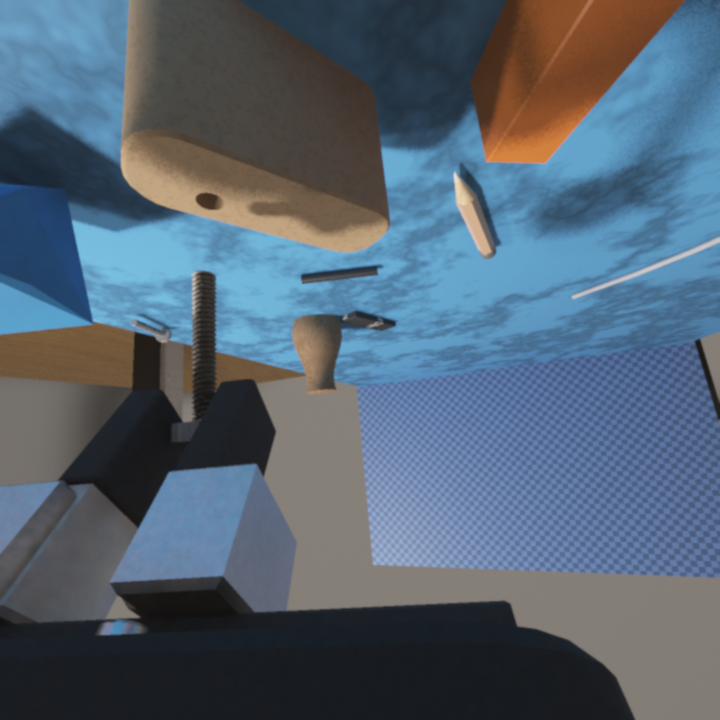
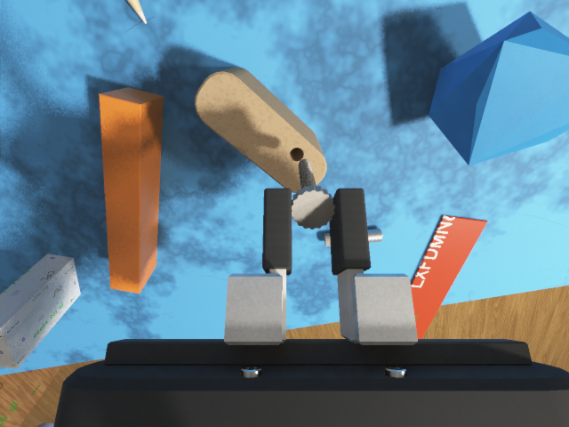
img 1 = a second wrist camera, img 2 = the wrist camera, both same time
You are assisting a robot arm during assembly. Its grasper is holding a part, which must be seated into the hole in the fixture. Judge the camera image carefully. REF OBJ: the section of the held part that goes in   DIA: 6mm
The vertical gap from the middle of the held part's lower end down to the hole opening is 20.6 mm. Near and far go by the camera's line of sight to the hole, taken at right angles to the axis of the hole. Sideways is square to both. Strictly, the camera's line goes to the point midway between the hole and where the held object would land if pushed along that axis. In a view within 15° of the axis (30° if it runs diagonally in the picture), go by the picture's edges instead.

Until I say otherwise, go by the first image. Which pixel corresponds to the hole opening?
x=210, y=201

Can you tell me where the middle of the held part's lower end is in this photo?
x=204, y=275

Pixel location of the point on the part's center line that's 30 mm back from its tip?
x=204, y=385

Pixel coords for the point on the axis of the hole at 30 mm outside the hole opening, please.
x=210, y=304

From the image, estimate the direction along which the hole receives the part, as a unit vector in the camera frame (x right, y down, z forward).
[-0.09, -0.98, 0.20]

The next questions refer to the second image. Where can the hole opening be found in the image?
x=296, y=154

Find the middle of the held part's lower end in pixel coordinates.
x=304, y=164

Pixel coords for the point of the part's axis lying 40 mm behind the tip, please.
x=312, y=205

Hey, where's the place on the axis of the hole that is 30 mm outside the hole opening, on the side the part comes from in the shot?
x=299, y=176

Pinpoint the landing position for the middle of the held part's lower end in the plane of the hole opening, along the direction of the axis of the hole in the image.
x=302, y=151

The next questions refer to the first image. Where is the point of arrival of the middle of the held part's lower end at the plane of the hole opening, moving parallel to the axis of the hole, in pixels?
x=204, y=207

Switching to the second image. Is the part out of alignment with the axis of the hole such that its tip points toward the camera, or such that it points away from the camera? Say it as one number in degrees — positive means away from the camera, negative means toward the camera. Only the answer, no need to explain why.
0

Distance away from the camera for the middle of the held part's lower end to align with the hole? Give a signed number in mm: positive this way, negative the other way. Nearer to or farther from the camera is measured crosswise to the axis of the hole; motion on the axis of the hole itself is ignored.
1.3

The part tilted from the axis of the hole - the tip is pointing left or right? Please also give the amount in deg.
0 degrees

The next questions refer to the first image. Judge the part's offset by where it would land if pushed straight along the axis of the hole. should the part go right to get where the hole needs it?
yes

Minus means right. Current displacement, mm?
1.5 mm
